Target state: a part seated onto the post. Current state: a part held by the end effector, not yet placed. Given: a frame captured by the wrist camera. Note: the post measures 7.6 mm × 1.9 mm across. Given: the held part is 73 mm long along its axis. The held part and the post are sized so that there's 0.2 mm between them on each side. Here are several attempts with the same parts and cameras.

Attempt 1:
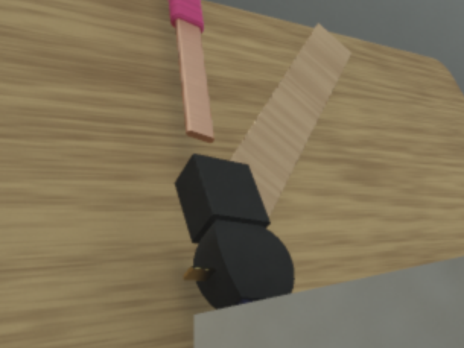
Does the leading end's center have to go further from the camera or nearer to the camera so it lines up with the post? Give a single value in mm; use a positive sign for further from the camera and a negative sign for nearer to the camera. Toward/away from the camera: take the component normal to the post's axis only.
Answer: -0.5

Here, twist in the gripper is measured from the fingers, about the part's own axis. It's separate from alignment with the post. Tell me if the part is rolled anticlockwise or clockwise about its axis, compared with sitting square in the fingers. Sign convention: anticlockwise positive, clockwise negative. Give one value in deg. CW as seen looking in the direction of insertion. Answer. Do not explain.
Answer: 0

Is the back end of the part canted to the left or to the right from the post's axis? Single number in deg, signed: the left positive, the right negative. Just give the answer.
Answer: -9
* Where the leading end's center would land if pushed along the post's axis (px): (206, 137)

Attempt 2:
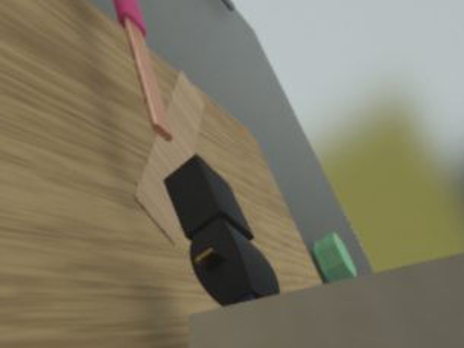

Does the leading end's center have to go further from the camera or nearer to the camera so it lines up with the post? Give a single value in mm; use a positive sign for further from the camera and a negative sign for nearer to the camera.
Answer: -1.2

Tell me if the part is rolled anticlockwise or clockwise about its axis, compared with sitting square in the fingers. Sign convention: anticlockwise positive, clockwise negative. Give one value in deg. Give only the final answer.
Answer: -28

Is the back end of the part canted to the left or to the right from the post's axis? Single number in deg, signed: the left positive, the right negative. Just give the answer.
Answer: -5
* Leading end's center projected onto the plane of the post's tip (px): (181, 130)

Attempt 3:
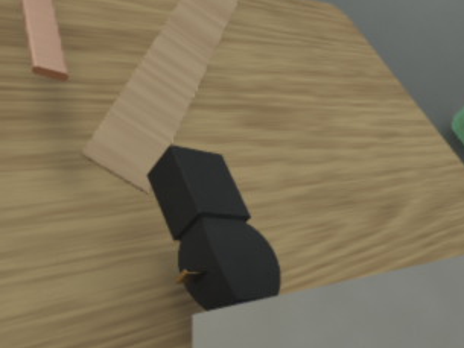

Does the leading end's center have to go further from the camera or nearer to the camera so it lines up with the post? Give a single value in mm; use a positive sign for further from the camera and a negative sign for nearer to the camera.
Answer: -16.3

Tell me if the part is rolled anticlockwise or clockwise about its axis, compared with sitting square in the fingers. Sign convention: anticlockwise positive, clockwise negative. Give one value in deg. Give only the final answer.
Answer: -7

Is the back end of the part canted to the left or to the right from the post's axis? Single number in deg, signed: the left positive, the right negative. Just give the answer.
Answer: -7
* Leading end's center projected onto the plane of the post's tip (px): (166, 108)

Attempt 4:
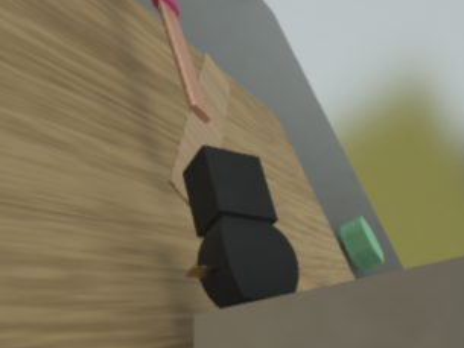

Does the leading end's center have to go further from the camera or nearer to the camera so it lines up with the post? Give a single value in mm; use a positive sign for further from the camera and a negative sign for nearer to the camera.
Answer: 2.1

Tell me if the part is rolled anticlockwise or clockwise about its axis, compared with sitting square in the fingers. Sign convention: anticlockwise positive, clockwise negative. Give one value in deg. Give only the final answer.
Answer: 0

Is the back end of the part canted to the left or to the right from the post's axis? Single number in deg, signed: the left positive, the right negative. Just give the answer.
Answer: 2
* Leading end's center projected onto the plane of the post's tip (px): (201, 106)

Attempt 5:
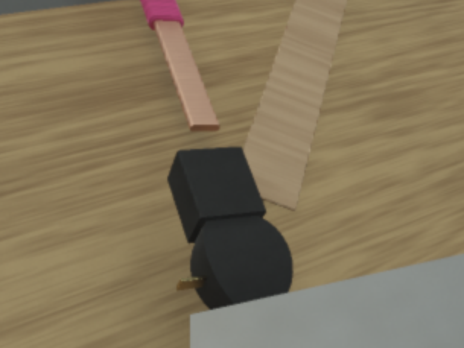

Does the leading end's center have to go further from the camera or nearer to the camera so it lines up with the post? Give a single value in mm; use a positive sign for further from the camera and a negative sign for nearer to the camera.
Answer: 2.1

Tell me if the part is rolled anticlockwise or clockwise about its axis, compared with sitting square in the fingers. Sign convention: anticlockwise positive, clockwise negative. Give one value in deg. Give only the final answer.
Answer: 13
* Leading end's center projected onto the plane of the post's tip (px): (191, 126)

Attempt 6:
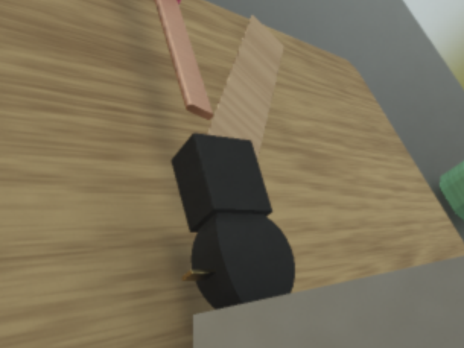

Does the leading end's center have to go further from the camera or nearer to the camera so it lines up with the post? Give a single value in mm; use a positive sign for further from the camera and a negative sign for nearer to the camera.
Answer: 0.0

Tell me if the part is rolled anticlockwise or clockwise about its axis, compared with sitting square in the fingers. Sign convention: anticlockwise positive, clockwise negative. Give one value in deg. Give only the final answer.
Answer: 0
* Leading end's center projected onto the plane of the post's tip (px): (199, 112)

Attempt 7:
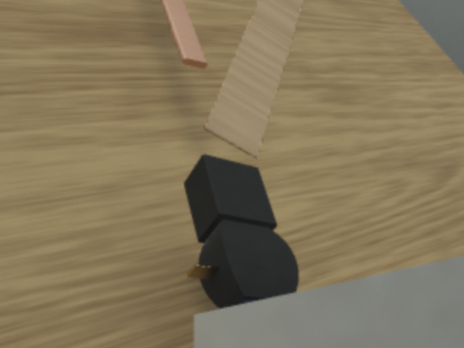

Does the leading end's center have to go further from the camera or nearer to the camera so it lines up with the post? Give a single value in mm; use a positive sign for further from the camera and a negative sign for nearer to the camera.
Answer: 2.9

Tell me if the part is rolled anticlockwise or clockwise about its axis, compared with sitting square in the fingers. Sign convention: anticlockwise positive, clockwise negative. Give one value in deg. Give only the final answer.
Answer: 0

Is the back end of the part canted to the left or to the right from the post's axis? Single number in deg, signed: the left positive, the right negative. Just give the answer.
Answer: 2
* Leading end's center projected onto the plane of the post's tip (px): (180, 60)

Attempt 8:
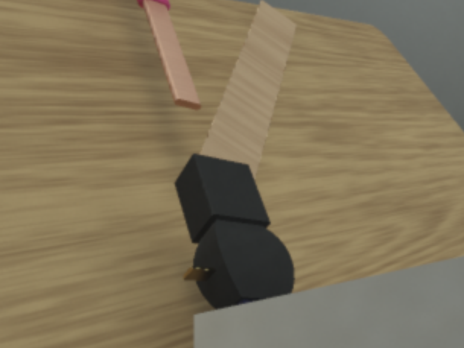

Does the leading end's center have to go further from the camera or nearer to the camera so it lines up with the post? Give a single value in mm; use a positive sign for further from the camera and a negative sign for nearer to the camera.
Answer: 0.0

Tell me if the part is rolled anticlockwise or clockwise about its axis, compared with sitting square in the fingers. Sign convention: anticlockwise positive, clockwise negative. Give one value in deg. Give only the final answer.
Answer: 0

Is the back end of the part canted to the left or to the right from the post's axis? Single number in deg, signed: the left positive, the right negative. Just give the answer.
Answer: 0
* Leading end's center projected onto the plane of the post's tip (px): (188, 104)
